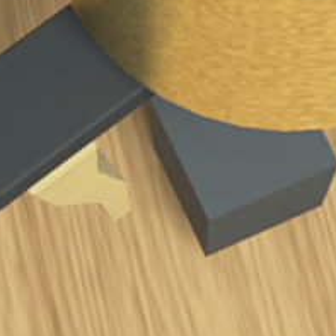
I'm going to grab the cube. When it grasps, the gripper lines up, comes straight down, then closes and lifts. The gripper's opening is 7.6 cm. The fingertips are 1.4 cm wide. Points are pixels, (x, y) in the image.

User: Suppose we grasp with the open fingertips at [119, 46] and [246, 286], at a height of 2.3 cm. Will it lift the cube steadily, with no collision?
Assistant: Yes.
